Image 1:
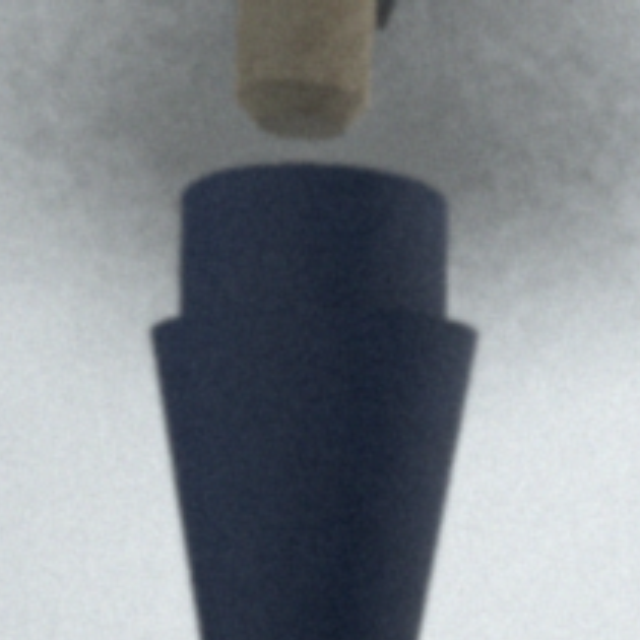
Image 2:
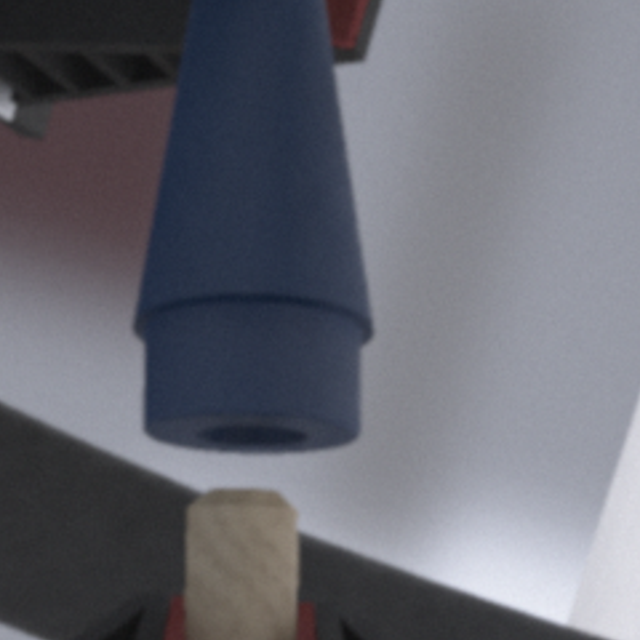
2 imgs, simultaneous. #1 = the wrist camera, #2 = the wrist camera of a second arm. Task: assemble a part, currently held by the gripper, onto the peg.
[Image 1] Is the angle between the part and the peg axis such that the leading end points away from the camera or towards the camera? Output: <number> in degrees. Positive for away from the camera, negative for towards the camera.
1

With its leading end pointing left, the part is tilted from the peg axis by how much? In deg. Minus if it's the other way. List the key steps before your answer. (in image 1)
Leading end at (315, 202)
30 mm back along its center line: (309, 555)
If it were straight, that would be at (296, 555)
The difference has a component of 13.1 px right
At about 11.38 px/mm, that's 13.1 / 11.38 = 1.2 mm
Its back end leans asin(1.2 / 30) = 2° that way, so its leading end points left
Final answer: 2

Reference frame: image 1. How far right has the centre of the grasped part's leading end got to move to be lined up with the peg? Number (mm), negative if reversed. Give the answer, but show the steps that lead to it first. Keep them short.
Leading end at (315, 202), peg at (300, 127)
Gap along the axis ≈ 6.0 mm
Pushed straight on, it lands at (319, 129)
Its miss has a component of 19.0 px right
Scale that way ≈ 11.79 px/mm
Offset = 19.0 / 11.79 = 1.6 mm
Final answer: -1.6

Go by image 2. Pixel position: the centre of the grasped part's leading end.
(252, 436)

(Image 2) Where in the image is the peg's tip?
(243, 491)

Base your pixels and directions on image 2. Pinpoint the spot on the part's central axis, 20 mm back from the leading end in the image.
(254, 253)

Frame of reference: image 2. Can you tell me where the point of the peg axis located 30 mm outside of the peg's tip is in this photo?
(249, 209)

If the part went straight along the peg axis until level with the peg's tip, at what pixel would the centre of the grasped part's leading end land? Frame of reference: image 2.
(250, 492)

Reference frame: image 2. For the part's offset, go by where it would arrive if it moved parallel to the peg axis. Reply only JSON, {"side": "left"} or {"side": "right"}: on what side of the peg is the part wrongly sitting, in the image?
{"side": "right"}

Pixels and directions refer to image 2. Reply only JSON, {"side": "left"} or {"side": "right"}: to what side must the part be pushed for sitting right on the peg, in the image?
{"side": "left"}
